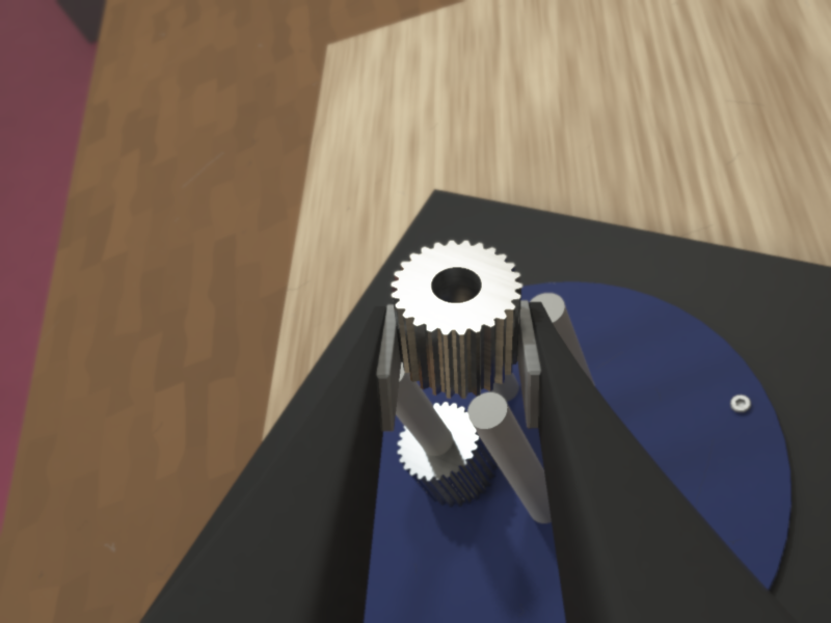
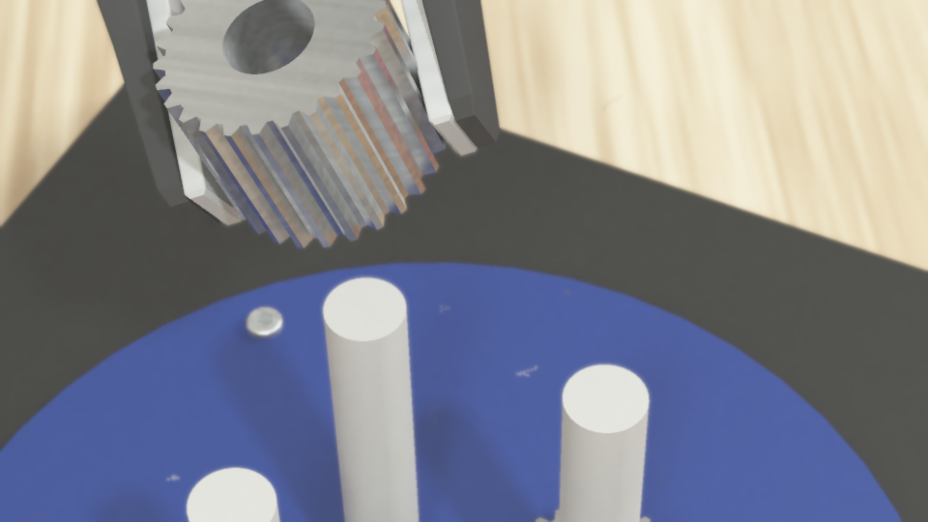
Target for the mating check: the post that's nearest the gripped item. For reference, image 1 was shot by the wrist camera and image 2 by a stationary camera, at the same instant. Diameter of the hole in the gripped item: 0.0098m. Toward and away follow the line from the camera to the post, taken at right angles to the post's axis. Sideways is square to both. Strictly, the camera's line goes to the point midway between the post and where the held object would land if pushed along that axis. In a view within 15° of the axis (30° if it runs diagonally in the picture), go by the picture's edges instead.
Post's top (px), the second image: [364, 309]
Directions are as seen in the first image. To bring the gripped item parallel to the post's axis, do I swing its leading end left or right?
Right
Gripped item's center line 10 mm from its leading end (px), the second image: [303, 94]
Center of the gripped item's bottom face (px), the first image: [458, 350]
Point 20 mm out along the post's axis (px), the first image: [460, 365]
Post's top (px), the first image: [487, 410]
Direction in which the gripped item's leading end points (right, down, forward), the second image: [0.30, 0.55, 0.78]
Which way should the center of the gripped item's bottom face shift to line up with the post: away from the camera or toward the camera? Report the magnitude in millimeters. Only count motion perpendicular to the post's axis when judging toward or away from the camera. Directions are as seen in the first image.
0.9 mm away
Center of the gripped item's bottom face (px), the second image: [336, 151]
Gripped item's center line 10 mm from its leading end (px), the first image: [457, 318]
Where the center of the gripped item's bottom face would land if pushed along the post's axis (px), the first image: [493, 410]
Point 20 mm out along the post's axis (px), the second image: [355, 189]
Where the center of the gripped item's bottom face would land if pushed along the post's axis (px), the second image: [350, 308]
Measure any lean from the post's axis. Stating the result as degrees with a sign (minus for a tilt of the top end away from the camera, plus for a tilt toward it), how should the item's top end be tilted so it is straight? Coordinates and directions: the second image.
-5°
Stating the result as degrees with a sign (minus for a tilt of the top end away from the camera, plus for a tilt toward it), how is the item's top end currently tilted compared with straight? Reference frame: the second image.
+5°
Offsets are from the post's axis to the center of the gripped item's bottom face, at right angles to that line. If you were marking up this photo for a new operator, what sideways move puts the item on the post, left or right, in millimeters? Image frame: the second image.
Right, 1.6 mm
